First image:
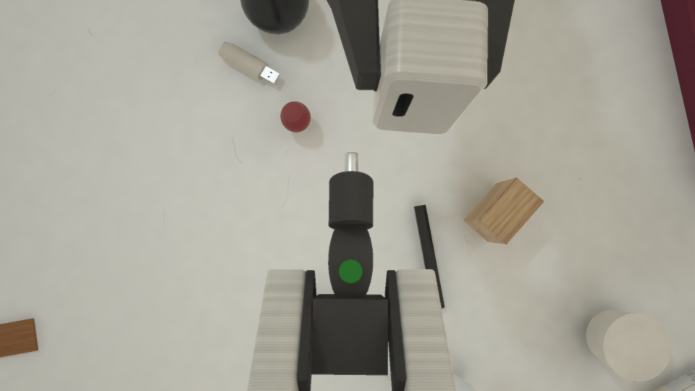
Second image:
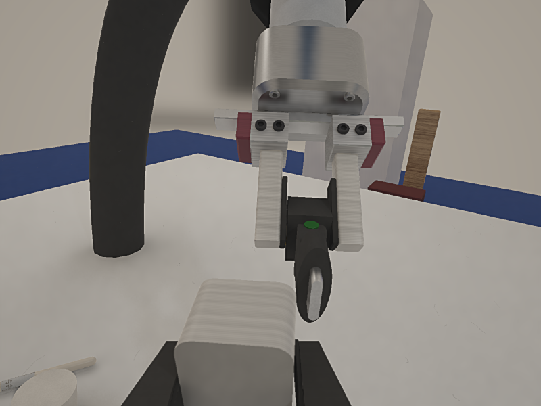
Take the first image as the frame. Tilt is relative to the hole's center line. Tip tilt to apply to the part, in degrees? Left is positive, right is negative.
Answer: -3°
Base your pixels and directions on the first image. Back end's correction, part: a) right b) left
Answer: b
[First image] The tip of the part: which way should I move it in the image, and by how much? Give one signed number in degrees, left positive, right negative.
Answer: -3°
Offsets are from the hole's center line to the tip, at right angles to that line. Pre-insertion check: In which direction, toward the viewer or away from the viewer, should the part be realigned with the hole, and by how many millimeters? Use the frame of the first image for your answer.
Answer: Toward the viewer, 2.3 mm
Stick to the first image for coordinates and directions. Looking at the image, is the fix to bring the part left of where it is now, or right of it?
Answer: The fix is to bring it right.
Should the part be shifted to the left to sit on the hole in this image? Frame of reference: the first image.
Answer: No
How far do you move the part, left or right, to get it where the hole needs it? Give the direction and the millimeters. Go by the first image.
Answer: 13.6 mm right
